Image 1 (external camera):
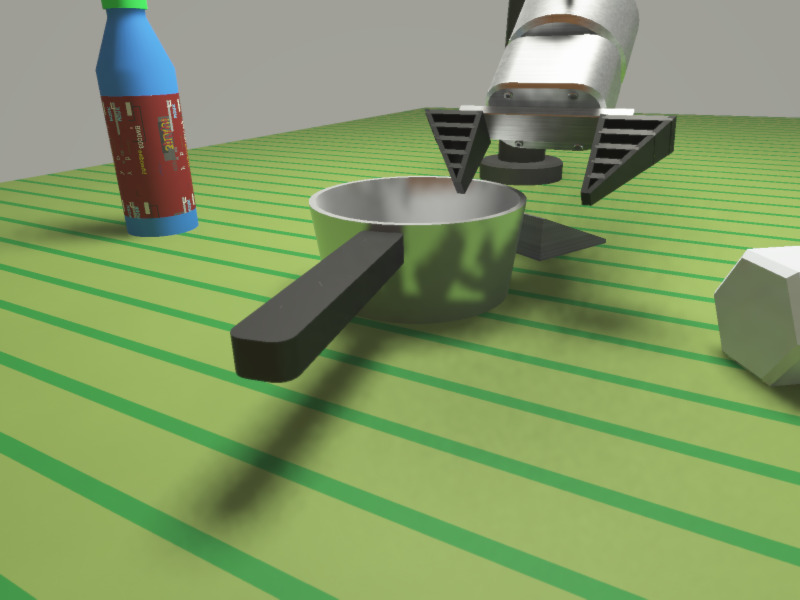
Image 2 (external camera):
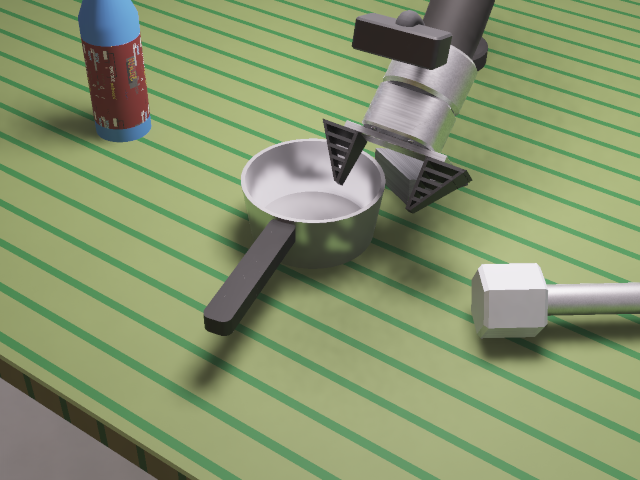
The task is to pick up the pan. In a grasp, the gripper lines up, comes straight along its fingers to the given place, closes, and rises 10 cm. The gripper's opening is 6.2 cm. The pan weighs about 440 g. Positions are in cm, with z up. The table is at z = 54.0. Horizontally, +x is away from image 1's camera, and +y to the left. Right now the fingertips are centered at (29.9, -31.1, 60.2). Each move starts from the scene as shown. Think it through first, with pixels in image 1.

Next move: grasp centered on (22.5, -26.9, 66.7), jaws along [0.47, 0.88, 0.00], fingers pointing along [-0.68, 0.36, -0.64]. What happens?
Open fingertips: (374, 61) and (535, 58)
Their height above the table: 12.7 cm
Way in: clear.
Between the pads: nothing. They close 8.9 cm to the side of it.
Answer: The fingers miss it, and close on air.

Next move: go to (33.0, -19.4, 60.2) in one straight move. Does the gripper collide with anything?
Path of the gripper's tip: (519, 193) to (299, 184)
Height above the table: 6.2 cm to 6.2 cm
Nothing is in the way.
Answer: No.
